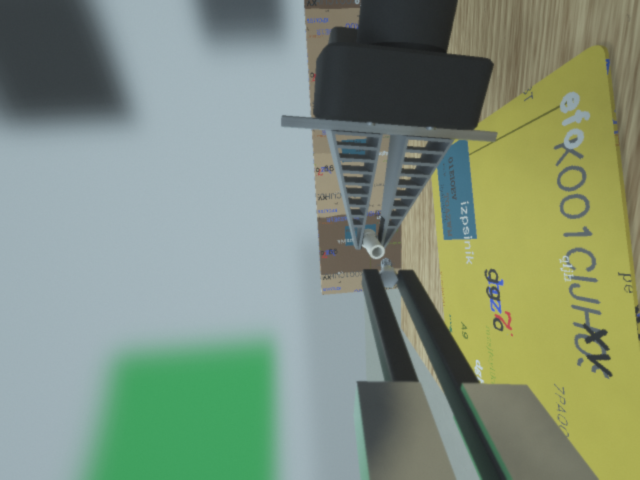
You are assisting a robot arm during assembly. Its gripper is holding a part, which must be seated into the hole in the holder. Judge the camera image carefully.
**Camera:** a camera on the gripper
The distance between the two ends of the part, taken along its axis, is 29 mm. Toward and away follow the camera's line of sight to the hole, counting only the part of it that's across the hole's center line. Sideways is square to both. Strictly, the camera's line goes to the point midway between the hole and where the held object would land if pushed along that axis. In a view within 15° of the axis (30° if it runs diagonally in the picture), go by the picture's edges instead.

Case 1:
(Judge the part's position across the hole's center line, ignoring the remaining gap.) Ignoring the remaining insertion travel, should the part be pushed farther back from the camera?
Yes.
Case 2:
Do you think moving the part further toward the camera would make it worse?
Yes
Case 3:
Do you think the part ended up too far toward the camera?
Yes
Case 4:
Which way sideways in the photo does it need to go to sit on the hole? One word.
left
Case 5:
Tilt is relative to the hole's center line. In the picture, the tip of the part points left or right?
right
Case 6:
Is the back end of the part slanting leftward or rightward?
It slants leftward.
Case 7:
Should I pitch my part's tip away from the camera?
No.
